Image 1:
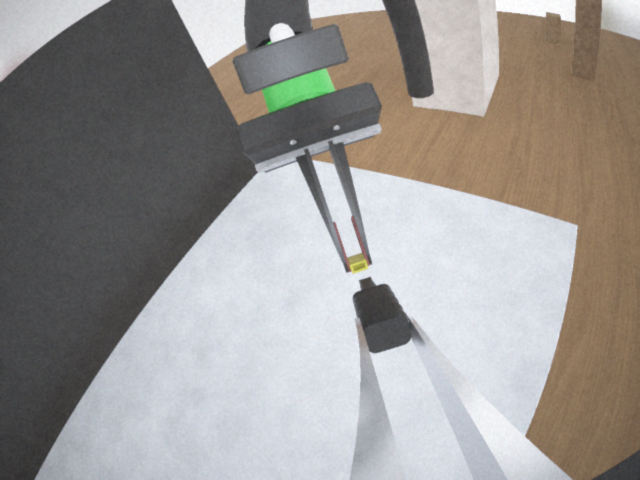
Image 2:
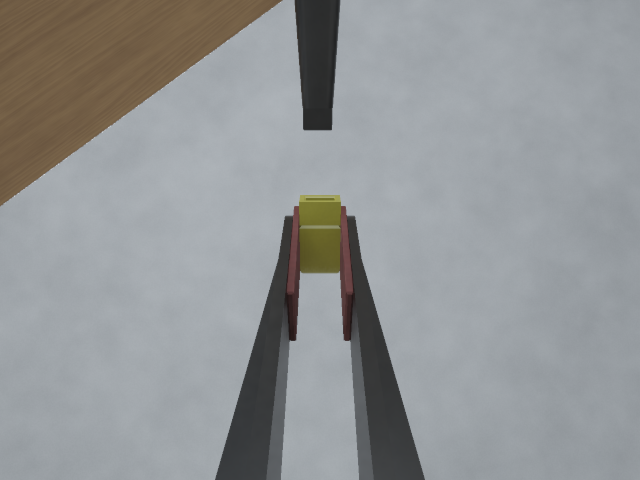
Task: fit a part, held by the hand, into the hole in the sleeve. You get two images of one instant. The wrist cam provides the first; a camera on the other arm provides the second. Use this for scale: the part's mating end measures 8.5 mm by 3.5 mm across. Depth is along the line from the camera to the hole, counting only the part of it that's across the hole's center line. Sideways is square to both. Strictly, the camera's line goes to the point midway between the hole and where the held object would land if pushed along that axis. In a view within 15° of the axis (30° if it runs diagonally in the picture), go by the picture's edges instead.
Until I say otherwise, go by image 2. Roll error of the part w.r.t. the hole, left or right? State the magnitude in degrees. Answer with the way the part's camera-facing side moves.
left, 1°

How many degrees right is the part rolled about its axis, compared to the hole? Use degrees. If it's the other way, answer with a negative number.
-1

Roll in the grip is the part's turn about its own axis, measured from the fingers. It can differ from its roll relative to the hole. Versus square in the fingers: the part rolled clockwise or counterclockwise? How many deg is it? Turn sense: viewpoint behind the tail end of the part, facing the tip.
counterclockwise, 17°

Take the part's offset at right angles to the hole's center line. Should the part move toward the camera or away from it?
toward

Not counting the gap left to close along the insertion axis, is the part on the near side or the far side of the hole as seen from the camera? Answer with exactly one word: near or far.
far
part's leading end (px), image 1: (365, 280)
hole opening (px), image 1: (359, 267)
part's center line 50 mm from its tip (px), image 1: (377, 310)
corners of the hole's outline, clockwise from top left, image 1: (352, 266), (364, 262), (365, 267), (354, 271)
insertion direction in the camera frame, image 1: [0.00, -0.19, 0.98]
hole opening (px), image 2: (320, 198)
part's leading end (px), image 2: (317, 129)
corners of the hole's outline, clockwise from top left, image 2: (305, 196), (334, 196), (334, 200), (305, 200)
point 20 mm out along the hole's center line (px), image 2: (320, 131)
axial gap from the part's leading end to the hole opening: 1.99 cm
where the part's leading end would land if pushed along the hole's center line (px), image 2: (317, 194)
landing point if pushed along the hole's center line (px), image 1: (361, 272)

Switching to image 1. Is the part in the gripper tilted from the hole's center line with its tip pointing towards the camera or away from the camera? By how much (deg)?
0°

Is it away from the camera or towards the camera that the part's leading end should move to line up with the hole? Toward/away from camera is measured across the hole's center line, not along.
towards

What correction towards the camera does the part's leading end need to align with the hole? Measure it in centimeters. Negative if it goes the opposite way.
0.42
